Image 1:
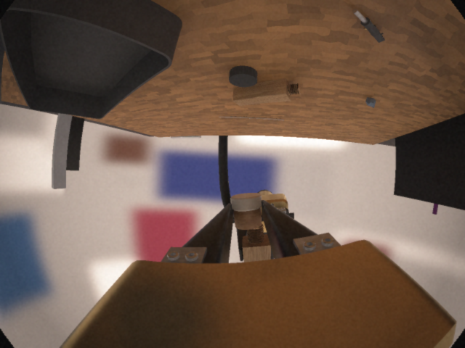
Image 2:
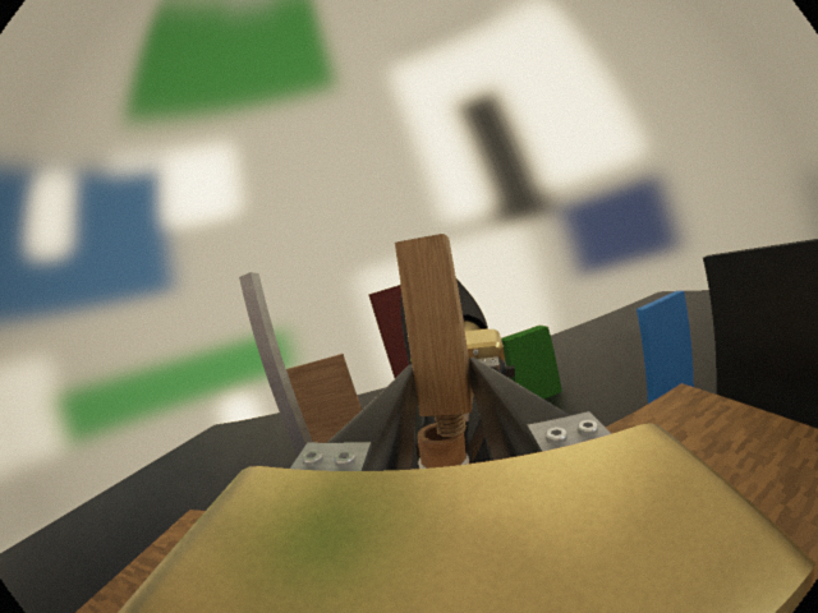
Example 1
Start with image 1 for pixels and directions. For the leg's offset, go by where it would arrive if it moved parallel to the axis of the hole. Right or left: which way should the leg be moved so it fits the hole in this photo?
left
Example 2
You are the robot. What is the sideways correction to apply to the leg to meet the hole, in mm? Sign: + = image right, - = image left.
-6 mm
